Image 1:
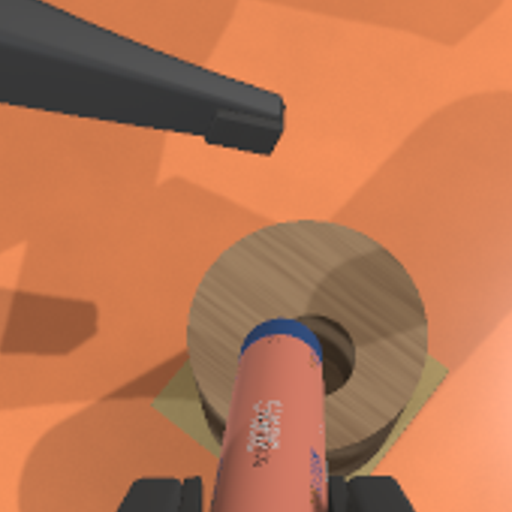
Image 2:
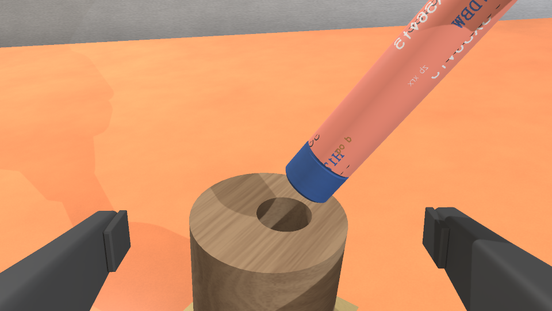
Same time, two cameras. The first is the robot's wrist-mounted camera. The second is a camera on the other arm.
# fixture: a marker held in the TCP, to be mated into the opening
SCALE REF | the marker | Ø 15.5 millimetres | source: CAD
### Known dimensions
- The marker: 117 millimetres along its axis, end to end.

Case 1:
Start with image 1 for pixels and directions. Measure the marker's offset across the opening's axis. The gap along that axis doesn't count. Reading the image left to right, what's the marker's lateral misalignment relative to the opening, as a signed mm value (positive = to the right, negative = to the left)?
-6.7 mm
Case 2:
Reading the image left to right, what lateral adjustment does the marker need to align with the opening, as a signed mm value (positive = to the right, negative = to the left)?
+6.7 mm
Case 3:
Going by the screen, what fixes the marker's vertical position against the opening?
Bring it higher
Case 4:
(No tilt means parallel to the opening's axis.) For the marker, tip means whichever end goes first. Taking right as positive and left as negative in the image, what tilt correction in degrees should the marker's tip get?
-2°
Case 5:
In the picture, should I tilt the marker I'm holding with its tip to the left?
Yes
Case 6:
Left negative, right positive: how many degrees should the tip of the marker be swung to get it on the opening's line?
-2°
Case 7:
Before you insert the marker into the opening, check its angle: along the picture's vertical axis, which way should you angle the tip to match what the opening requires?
Down
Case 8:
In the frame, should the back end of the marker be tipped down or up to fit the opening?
up
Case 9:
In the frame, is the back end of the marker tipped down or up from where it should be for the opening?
down
